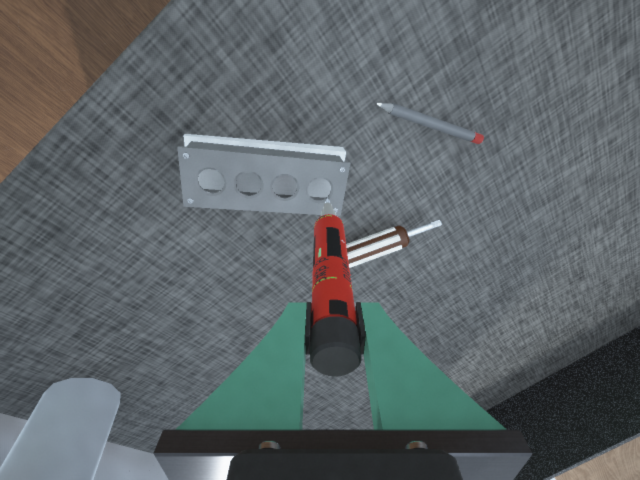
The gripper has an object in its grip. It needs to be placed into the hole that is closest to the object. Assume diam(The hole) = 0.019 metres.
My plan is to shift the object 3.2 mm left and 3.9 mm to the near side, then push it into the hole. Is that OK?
Not yet. That move goes the wrong way. Tilt the object's rear end 7 deg right and 3 deg to the far side, pivoting on its leading end. Move the object 3.2 mm left and 3.9 mm to the far side. Then guide it straight in.

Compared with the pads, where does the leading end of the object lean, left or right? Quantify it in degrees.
0 deg
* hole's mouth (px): (319,190)
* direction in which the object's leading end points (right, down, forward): [0.00, -0.52, 0.85]
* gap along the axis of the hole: 28.5 mm
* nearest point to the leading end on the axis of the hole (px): (324,205)
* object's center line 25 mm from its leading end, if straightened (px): (333,216)
